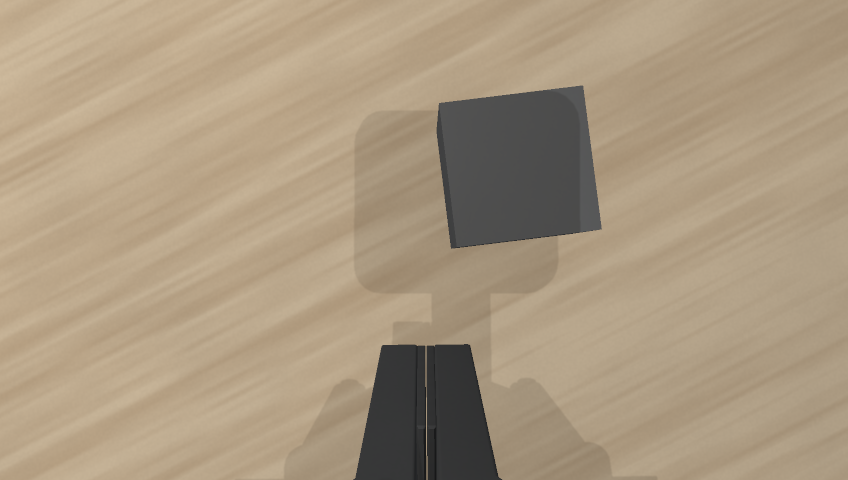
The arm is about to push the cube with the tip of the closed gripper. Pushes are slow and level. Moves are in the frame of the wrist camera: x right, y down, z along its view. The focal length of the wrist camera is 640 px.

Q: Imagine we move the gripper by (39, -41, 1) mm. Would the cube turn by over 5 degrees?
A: Yes
